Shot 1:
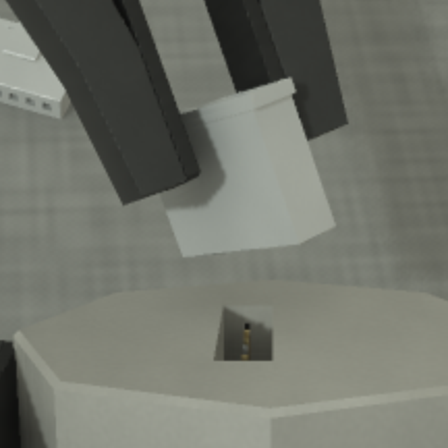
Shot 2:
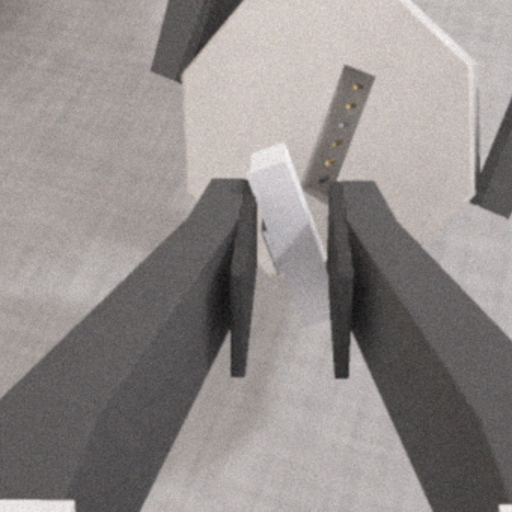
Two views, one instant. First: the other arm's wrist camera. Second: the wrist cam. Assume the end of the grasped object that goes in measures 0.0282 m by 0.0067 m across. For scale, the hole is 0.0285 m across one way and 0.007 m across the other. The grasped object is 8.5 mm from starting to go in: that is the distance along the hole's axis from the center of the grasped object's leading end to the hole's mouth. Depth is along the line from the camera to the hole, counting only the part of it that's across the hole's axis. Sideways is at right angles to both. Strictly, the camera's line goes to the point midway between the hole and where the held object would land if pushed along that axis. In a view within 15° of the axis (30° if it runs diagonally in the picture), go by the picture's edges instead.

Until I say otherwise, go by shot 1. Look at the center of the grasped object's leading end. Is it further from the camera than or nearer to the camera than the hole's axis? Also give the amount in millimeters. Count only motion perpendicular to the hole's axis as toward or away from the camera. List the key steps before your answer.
Shot 1: leading end at (255, 244), hole at (245, 330)
Shot 2: leading end at (292, 213), hole at (335, 135)
Let g be the gap along the axis, d the offset away from shot 1's camera, and s the offset to the right in shot 1
s ≈ 1.4 mm
In shot 1 it looks 12.3 mm out along the axis: 0.97 g + 0.24 d = 12.3
In shot 2 it looks 12.0 mm across the axis (down is positive): 0.79 d - 0.62 s = 12.0
Solving: g = 8.7 mm, d = 16.3 mm
So: Further, 16.3 mm
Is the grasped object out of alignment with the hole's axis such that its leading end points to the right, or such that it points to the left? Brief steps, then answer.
Leading end at (255, 244)
20 mm back along its center line: (207, 108)
If it were straight, that would be at (255, 100)
The difference has a component of 48.0 px to the left
At about 7.29 px/mm, that's 48.0 / 7.29 = 6.6 mm
Its tail end leans asin(6.6 / 20) = 19° that way, so its leading end points to the right
So: Right
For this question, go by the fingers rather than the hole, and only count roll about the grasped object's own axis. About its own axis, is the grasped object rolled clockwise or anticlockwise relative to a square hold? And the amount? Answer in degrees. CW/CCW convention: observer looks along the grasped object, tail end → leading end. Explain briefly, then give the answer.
Across its leading end, its midline runs from (237, 252) to (272, 235)
Square in the fingers, that would run from (234, 252) to (276, 235)
So it's rolled about 21° anticlockwise
So: Anticlockwise, 21°
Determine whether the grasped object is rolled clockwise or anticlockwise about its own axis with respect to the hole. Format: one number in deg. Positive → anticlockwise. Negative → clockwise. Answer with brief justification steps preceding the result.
Across its leading end, its midline runs from (237, 252) to (272, 235)
Matched to the hole, that would run from (233, 251) to (277, 236)
So it's rolled about 39° anticlockwise
So: 39
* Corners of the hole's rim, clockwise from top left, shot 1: (223, 306), (272, 306), (272, 360), (213, 360)
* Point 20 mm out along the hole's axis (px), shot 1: (244, 175)
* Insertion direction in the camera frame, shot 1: [0.00, 0.97, 0.24]
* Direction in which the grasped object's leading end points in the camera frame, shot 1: [0.33, 0.92, 0.23]
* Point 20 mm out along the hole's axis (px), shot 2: (309, 144)
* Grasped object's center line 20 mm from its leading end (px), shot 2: (295, 245)
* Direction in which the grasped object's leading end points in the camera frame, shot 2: [-0.04, -0.20, 0.98]
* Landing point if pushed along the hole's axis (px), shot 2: (304, 206)
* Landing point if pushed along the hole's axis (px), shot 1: (255, 303)
